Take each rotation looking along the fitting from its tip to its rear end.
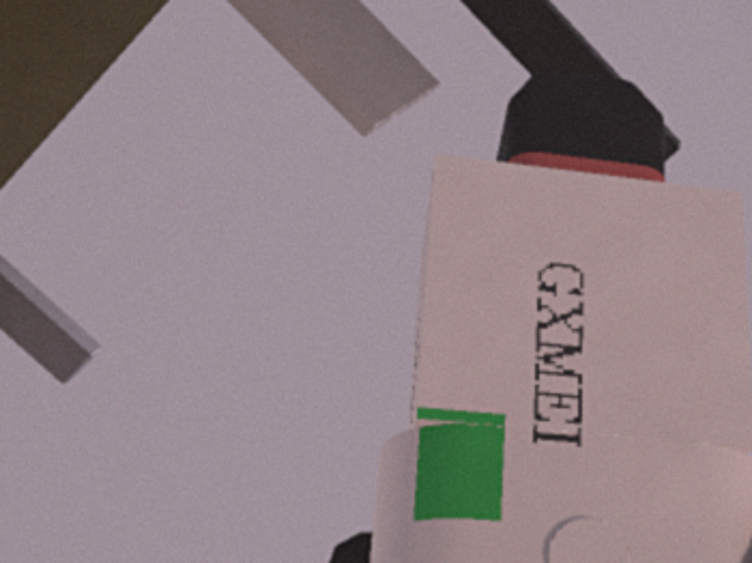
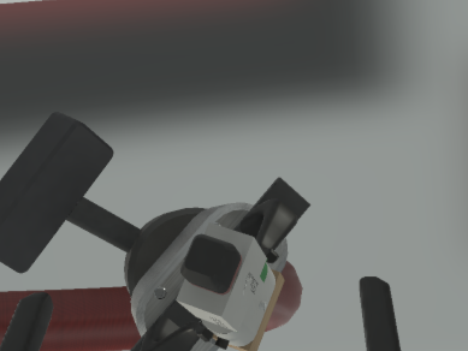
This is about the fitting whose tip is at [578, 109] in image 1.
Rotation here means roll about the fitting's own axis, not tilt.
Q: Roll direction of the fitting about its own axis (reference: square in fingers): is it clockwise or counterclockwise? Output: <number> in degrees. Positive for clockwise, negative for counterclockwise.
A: -19
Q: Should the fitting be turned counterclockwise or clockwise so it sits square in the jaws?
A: clockwise
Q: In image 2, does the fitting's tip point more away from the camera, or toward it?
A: toward
